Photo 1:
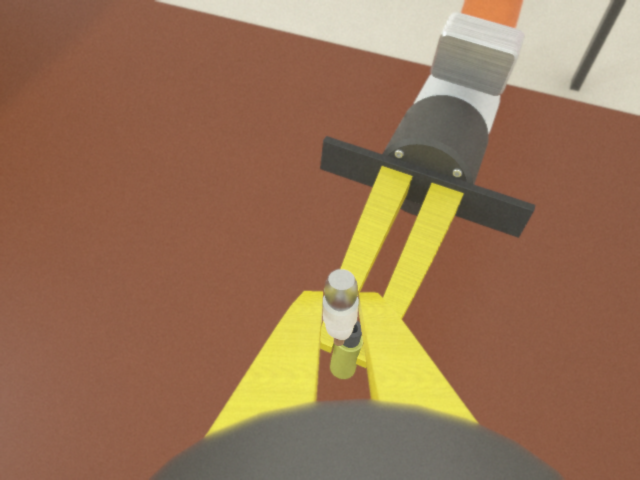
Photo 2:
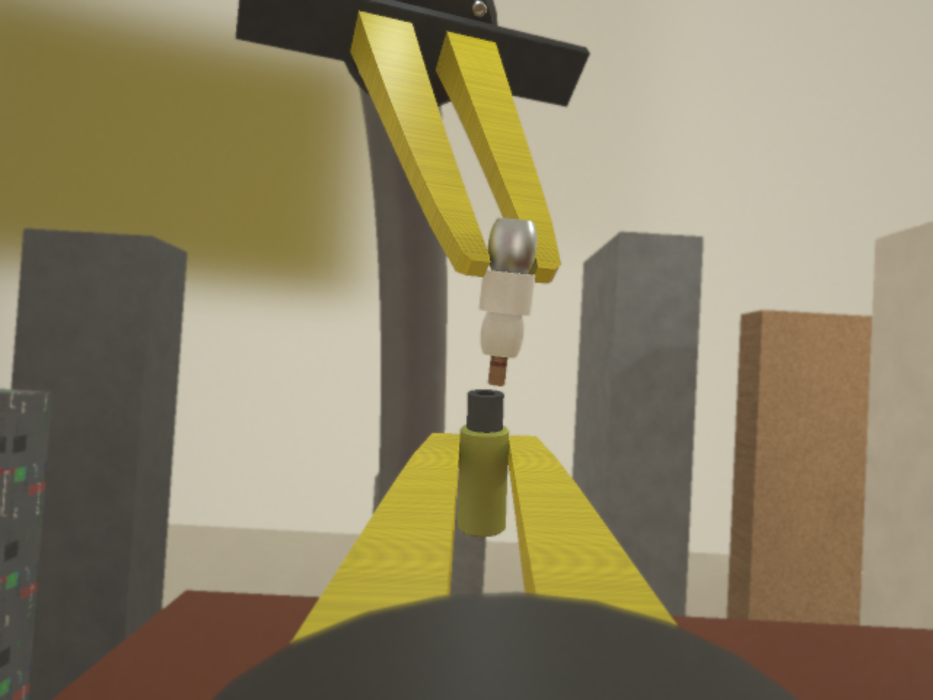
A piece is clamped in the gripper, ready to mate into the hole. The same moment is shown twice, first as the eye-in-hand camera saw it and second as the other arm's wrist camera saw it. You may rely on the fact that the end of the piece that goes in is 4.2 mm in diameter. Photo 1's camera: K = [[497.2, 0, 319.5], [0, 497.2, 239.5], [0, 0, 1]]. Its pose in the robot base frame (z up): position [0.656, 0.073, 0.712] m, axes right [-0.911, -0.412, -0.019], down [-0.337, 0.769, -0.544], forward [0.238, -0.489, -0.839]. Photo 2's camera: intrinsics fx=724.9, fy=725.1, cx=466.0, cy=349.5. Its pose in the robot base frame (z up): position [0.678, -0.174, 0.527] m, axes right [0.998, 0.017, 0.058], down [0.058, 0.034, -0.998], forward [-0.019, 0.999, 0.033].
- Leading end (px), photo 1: [338, 341]
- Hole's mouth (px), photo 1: [352, 328]
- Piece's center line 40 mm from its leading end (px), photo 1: [341, 279]
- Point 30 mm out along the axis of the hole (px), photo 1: [363, 283]
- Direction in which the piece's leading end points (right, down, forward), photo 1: [0.00, 0.67, 0.74]
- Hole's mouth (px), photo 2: [485, 393]
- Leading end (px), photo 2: [496, 384]
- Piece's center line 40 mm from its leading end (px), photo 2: [515, 220]
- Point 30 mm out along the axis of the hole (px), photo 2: [489, 264]
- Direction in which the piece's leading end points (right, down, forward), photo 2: [-0.11, 0.99, 0.12]
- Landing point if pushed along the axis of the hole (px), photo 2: [496, 385]
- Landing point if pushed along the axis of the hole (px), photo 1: [338, 342]
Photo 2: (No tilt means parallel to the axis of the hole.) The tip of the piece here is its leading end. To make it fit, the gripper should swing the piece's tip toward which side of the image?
Right
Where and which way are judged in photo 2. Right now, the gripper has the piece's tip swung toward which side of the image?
Left
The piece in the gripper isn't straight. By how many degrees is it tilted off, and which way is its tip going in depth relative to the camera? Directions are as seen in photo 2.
2°, tip toward the camera
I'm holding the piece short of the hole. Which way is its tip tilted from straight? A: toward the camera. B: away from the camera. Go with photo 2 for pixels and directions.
A
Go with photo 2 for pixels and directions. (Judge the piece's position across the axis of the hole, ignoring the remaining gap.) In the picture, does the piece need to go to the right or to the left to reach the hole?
It needs to go to the left.
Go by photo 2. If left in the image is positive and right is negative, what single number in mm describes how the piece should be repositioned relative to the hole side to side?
+2.4 mm
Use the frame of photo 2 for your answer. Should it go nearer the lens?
Yes
